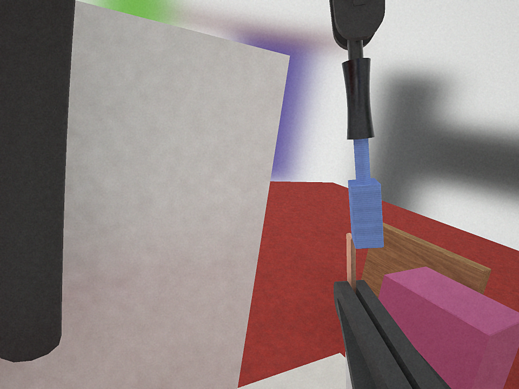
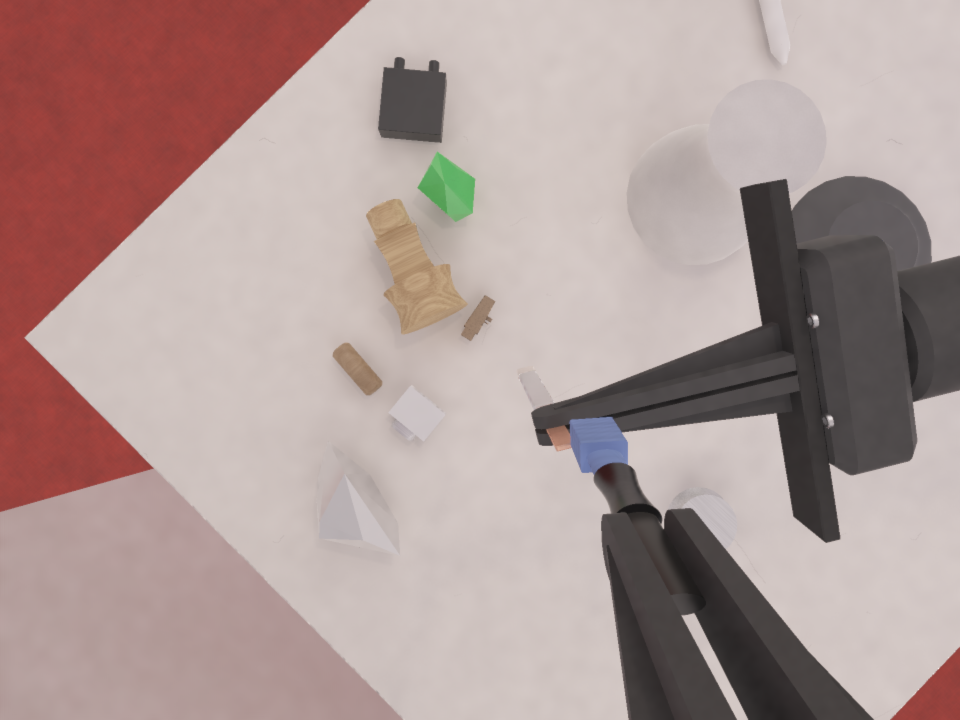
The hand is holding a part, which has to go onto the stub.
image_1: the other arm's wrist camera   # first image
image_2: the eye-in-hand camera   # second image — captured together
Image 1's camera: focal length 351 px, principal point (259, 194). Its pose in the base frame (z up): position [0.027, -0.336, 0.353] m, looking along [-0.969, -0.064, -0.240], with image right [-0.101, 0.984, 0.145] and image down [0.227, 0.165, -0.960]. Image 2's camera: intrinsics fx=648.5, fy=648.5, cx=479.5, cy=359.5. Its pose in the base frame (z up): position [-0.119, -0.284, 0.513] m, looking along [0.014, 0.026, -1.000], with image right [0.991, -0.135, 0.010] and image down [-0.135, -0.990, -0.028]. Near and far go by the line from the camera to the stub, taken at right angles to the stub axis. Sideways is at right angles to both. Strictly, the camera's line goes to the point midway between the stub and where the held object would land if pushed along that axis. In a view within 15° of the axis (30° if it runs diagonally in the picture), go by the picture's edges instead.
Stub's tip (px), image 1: (350, 235)
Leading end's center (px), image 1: (366, 241)
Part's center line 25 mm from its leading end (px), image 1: (362, 167)
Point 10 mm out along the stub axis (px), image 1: (350, 208)
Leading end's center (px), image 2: (591, 431)
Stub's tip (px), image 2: (565, 447)
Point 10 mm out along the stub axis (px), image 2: (571, 458)
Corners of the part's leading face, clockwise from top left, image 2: (569, 419), (612, 416), (613, 443), (570, 446)
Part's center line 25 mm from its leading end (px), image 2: (607, 463)
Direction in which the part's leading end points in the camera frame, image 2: [-0.01, -0.24, 0.97]
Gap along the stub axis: 0.5 mm
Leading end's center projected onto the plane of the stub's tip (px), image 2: (590, 431)
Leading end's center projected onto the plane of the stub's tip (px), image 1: (366, 243)
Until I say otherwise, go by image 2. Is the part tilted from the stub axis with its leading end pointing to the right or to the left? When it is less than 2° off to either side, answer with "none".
Right
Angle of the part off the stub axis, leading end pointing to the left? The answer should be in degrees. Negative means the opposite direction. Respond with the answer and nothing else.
-3
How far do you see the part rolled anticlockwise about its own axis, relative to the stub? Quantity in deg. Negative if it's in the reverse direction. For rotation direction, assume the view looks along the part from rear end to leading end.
-10
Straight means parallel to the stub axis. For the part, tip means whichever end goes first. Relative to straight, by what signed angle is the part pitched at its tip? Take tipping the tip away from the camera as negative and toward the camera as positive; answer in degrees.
+2°
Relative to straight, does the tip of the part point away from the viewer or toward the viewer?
toward
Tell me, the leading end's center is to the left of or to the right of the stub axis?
Right
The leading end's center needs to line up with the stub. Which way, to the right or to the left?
Left
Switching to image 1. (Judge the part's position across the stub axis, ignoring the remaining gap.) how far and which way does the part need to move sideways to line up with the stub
5.3 mm left
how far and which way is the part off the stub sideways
5.3 mm right
